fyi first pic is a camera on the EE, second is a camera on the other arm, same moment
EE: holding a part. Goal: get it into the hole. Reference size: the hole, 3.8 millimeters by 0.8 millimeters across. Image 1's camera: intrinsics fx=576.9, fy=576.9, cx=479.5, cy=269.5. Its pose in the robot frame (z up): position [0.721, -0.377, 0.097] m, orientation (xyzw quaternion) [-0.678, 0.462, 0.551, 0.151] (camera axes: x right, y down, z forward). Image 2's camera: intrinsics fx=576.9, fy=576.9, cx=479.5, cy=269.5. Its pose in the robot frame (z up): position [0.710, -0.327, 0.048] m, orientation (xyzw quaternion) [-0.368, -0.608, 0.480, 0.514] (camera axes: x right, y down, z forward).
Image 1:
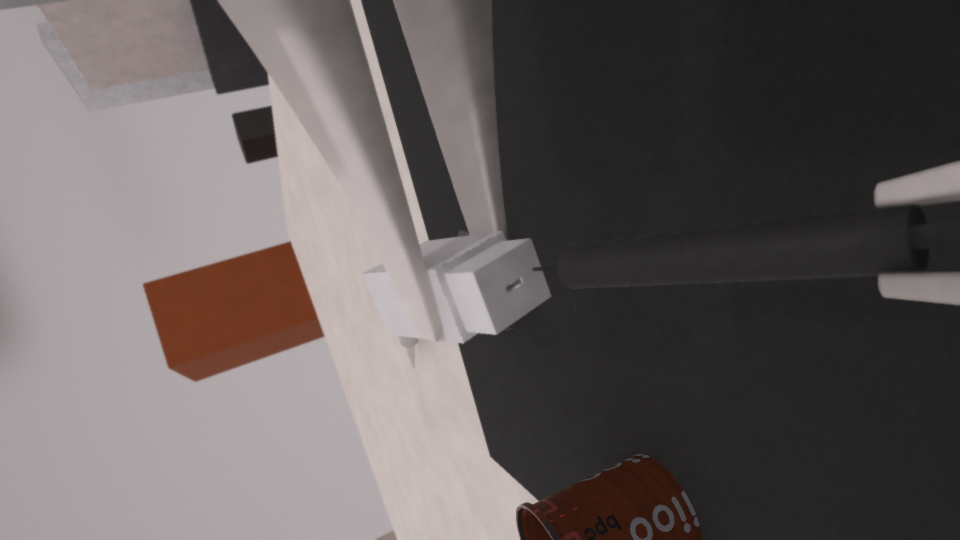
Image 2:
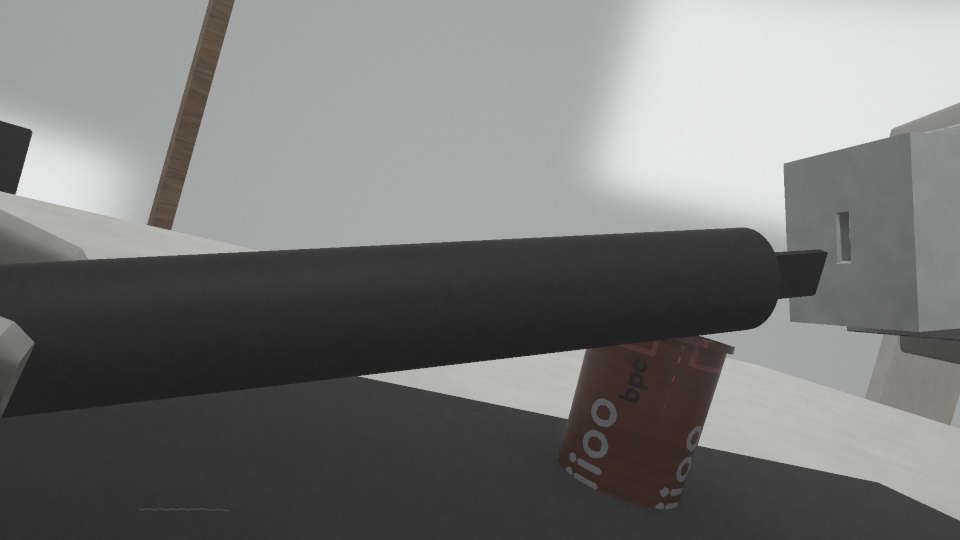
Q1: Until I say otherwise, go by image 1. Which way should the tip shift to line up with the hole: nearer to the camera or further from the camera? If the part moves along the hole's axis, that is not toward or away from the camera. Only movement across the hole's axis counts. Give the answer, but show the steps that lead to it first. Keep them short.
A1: Image 1: tip at [539, 269], hole at [514, 285]
Image 2: tip at [818, 272], hole at [843, 237]
Let g be the gap along the axis, d the offset away from image 1's camera, and s the offset downward in image 1
s ≈ -2.6 mm
In image 1 it looks 4.3 mm out along the axis: 0.67 g + 0.75 d + 0.01 s = 4.3
In image 2 it looks 2.6 mm across the axis (down is positive): 0.94 d - 0.35 s = 2.6
Solving: g = 4.4 mm, d = 1.8 mm
Final answer: nearer

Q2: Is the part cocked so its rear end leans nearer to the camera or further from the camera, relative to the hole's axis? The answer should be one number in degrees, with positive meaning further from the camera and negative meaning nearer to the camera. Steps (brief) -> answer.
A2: If it were straight, the part would be seen about 44° from end-on
It's seen about 46° from end-on
Its rear end leans 46 - 44 = 2° further from the camera, so its tip points nearer to the camera
Final answer: 2

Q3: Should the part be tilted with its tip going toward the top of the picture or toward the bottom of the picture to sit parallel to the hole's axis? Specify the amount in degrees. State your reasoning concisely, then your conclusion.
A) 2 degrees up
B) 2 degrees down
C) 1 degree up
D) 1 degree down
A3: Tip at [539, 269]
50 mm back along its center line: [891, 240]
If it were straight, that would be at [888, 253]
The difference has a component of 13.2 px toward the top of the picture
At about 9.88 px/mm, that's 13.2 / 9.88 = 1.3 mm
Its rear end leans asin(1.3 / 50) = 1° that way, so its tip points toward the bottom of the picture
Final answer: C

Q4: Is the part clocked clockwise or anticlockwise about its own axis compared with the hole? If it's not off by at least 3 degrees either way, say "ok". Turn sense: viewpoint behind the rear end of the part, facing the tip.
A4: clockwise
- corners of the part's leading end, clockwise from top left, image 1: [532, 267], [547, 267], [547, 270], [532, 271]
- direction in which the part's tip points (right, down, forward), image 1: [-0.64, 0.06, 0.77]
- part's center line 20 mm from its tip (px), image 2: [586, 291]
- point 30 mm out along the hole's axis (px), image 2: [496, 244]
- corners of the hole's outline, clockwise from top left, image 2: [837, 215], [846, 213], [848, 260], [839, 261]
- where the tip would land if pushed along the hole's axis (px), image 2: [862, 270]
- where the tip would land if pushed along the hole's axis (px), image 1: [521, 270]

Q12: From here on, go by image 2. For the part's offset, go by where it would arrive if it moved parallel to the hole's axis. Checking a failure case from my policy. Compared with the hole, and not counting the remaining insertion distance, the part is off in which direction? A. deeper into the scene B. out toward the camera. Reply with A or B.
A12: B

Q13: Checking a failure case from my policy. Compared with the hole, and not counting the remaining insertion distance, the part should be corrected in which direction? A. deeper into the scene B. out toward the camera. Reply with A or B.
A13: A
